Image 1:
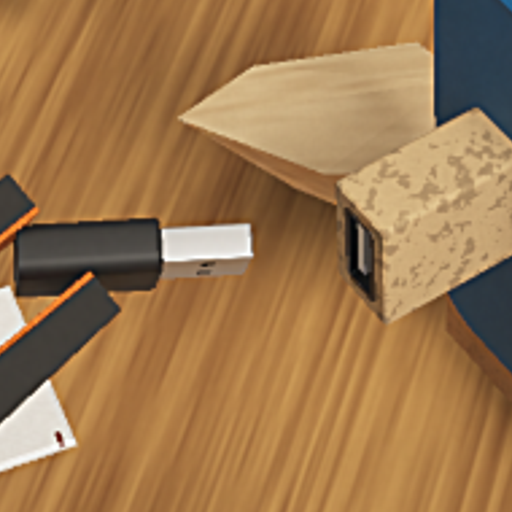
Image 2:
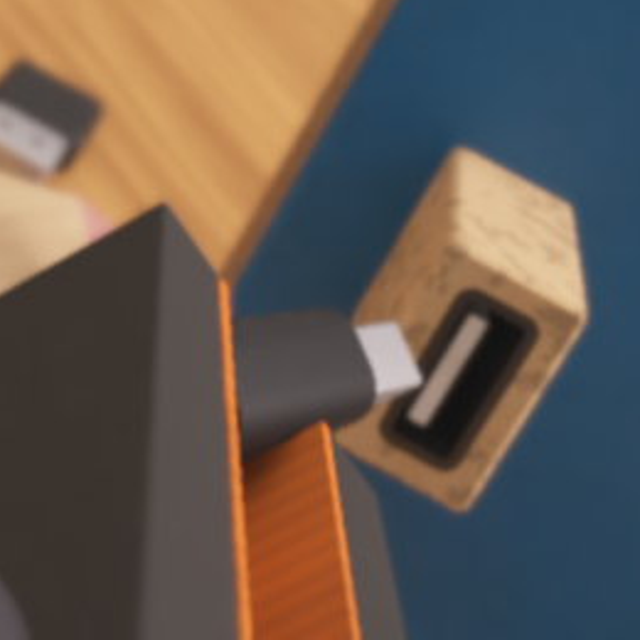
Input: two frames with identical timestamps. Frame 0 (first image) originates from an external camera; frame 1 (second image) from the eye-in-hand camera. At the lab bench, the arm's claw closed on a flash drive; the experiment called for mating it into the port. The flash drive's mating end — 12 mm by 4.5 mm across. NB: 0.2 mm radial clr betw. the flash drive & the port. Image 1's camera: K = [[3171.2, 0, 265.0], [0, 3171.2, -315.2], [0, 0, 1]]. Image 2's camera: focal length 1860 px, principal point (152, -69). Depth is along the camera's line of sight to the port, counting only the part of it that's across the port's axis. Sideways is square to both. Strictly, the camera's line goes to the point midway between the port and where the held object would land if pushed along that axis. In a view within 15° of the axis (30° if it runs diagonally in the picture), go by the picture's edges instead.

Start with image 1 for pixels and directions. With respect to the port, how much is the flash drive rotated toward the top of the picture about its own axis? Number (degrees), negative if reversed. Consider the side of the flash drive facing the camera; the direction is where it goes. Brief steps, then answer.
Across its leading end, its midline runs from (246, 232) to (248, 266)
Matched to the port, that would run from (245, 236) to (249, 261)
So it's rolled about 31° toward the bottom of the picture
Answer: -31

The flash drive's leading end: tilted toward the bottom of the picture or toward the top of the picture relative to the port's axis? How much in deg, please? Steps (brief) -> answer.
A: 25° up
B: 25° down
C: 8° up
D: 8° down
Leading end at (247, 249)
30 mm back along its center line: (21, 261)
If it were straight, that would be at (52, 353)
The difference has a component of 97.0 px toward the top of the picture
At about 7.75 px/mm, that's 97.0 / 7.75 = 12.5 mm
Its rear end leans asin(12.5 / 30) = 25° that way, so its leading end points toward the bottom of the picture
Answer: B

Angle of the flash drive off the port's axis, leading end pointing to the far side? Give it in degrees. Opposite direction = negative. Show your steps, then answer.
If it were straight, the flash drive would be seen about 71° from end-on
It's seen about 83° from end-on
Its rear end leans 83 - 71 = 12° to the far side, so its leading end points to the near side
Answer: -12

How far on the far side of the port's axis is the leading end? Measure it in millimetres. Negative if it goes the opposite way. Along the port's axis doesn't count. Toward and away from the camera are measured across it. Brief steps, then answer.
Image 1: leading end at (247, 249), port at (360, 254)
Image 2: leading end at (336, 385), port at (458, 380)
Let g be the gap along the axis, d the offset away from image 1's camera, and s the offset downward in image 1
s ≈ -7.7 mm
In image 1 it looks 12.8 mm out along the axis: 0.93 g + 0.36 d = 12.8
In image 2 it looks -8.2 mm across the axis (right is positive): -0.9 d + 0.44 s = -8.2
Solving: g = 11.7 mm, d = 5.3 mm
Answer: 5.3

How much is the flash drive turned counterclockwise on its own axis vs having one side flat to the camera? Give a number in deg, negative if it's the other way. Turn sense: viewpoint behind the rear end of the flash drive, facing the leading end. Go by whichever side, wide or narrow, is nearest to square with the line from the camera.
11
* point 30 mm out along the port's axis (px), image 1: (168, 359)
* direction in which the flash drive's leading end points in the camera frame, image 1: [0.99, -0.03, 0.13]
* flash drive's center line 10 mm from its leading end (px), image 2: (272, 400)
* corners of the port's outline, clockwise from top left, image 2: (469, 297), (528, 330), (446, 462), (388, 430)
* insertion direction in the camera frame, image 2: [0.17, -0.20, 0.97]
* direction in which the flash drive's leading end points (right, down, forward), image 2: [0.50, 0.12, 0.86]
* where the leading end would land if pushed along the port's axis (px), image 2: (347, 318)
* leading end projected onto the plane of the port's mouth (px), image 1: (320, 209)

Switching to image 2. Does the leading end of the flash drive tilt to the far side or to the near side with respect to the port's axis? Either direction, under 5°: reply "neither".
far side

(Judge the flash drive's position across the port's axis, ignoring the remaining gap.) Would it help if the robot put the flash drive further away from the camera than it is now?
Yes

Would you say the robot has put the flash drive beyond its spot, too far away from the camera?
No

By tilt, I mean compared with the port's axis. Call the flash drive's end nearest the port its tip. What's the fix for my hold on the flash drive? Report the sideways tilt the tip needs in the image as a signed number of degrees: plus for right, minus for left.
-22°
